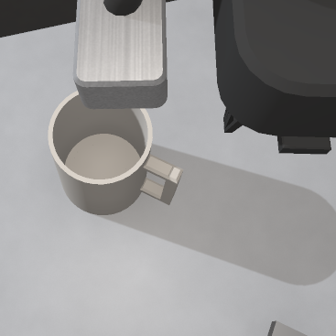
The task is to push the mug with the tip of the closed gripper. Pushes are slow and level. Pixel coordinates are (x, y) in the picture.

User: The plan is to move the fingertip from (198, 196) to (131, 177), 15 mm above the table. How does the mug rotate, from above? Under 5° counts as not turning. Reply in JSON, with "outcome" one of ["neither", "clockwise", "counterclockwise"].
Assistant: {"outcome": "neither"}
